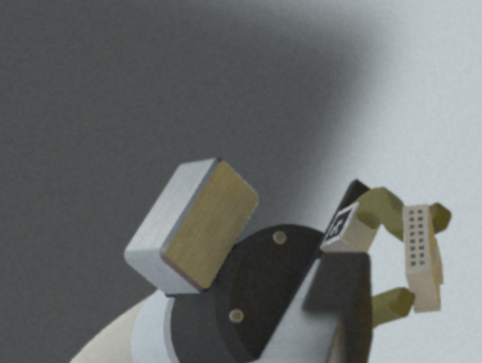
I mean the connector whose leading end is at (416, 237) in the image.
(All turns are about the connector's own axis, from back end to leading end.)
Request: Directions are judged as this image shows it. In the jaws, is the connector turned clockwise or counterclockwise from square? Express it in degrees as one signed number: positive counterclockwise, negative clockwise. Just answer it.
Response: 24
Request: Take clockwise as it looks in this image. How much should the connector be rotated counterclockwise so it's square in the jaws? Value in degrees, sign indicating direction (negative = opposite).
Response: -24
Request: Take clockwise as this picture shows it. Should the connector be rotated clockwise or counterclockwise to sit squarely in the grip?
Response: clockwise
